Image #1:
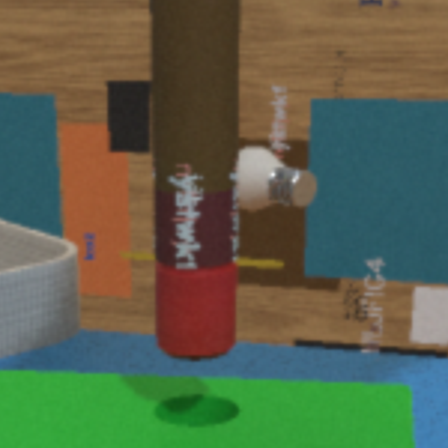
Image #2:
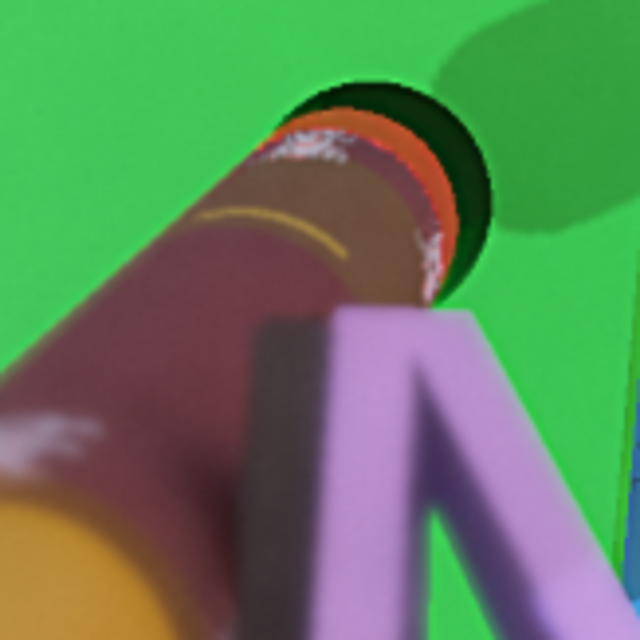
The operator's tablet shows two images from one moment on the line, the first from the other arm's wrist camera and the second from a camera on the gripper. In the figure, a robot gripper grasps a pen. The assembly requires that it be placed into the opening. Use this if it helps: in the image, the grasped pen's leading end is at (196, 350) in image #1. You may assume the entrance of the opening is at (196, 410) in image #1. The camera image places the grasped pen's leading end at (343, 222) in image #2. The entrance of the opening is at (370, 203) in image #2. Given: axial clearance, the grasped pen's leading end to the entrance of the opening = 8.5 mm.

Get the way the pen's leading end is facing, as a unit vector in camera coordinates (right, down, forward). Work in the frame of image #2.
[0.00, 0.04, 1.00]

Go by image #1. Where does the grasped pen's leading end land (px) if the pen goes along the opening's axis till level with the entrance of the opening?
(196, 411)

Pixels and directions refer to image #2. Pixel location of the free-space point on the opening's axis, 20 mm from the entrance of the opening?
(335, 252)

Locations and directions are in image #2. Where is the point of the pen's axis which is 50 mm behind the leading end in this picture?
(220, 388)

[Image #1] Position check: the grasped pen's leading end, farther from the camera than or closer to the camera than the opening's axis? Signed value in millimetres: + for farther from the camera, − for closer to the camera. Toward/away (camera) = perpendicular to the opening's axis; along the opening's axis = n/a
-1

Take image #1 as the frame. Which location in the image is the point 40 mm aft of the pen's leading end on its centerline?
(194, 13)

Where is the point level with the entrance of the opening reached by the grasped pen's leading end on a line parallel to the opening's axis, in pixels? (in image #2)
(358, 203)

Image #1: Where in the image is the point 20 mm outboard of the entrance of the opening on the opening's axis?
(196, 259)
